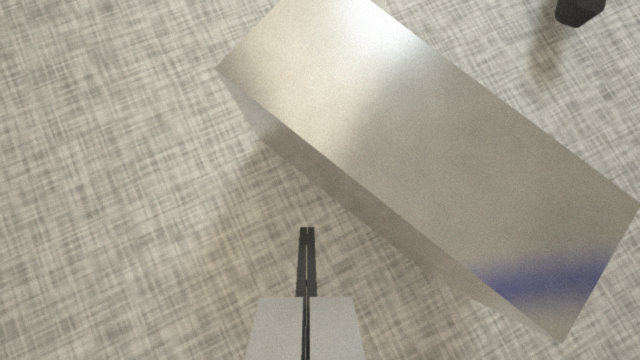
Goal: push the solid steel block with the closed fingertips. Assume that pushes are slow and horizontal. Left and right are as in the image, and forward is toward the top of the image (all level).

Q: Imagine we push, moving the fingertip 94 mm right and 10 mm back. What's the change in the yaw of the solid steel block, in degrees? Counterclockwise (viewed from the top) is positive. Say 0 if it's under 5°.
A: 14

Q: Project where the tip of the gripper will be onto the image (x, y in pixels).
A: (476, 259)

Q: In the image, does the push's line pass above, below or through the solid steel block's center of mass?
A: Below it

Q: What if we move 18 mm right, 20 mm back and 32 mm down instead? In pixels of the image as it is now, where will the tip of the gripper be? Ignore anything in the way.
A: (333, 267)

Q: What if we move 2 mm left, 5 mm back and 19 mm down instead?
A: (303, 247)
